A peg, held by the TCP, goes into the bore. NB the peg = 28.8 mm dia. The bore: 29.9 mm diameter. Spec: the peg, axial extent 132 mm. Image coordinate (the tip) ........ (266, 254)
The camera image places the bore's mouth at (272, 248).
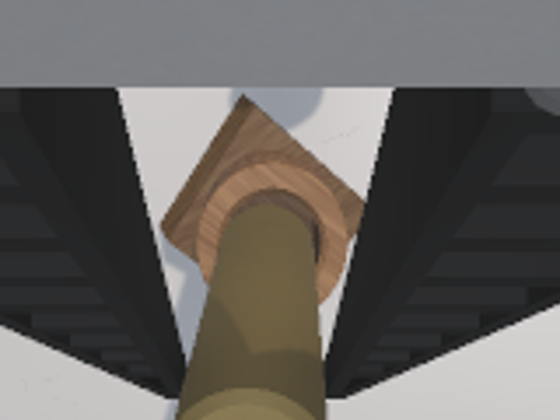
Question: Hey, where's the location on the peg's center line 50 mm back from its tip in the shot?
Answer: (261, 310)

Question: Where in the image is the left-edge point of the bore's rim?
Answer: (223, 248)

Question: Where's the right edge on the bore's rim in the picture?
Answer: (320, 248)

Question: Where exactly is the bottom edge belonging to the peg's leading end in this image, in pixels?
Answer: (266, 295)

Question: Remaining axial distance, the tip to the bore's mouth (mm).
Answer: Can't tell exactly when looking along the axis: roughly 0 to 15 mm. A look from the side would help.

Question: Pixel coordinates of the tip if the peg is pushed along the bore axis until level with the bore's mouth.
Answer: (266, 252)

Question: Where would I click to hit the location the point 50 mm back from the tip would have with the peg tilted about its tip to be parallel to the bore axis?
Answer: (269, 296)

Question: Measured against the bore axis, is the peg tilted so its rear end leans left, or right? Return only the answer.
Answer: Left

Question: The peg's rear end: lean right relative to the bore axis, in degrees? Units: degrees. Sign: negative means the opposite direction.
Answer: -2

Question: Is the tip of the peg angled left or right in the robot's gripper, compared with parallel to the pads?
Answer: Right

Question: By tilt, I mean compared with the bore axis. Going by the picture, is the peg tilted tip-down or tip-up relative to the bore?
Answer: tip-up

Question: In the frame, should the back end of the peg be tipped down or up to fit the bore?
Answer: up

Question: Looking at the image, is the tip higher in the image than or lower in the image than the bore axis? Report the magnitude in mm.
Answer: Lower, 1 mm
